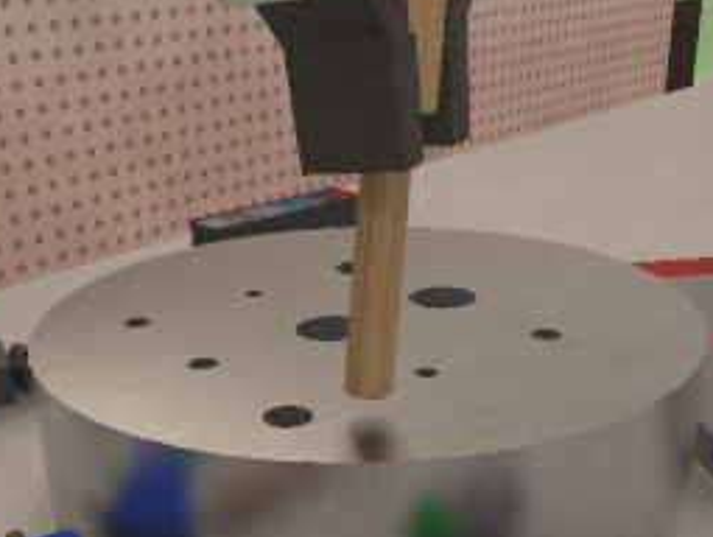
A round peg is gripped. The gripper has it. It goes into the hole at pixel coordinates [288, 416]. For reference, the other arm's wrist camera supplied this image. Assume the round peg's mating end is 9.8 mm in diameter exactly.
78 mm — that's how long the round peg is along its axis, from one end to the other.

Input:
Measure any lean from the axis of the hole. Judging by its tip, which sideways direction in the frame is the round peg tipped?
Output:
Left
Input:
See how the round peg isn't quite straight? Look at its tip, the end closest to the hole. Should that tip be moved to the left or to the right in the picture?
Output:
Right
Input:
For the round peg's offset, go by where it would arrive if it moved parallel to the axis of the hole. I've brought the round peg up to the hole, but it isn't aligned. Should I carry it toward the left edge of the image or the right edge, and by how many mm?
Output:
The left edge, 16 mm
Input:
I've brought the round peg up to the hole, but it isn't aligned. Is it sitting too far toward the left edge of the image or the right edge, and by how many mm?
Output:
The right edge, 16 mm
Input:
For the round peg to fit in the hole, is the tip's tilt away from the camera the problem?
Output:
No
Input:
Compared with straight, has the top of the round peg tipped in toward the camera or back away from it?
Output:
It has tipped 8 degrees back away from the camera.
